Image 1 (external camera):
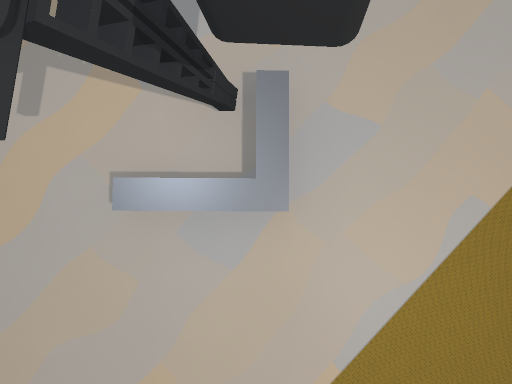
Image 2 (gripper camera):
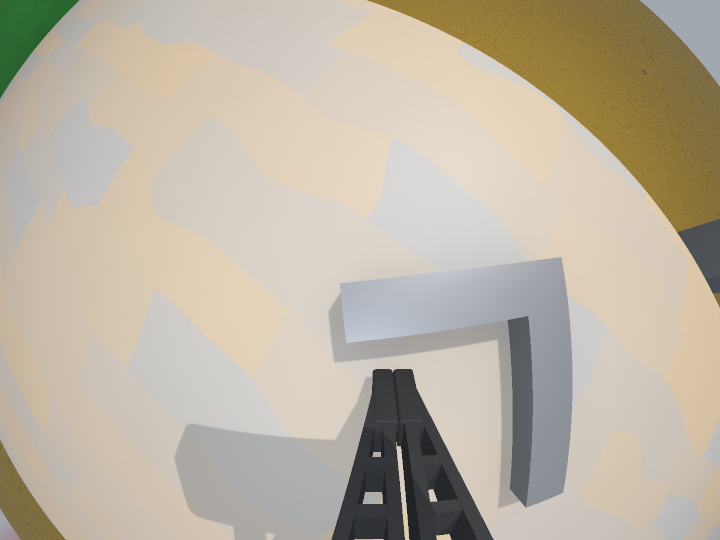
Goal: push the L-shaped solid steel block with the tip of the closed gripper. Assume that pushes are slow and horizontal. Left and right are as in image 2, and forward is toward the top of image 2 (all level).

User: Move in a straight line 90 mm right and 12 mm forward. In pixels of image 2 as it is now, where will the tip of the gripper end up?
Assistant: (587, 335)

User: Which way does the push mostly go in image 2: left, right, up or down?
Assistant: right

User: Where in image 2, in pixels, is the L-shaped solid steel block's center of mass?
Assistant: (506, 359)

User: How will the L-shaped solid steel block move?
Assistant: It slides along with almost no turn.
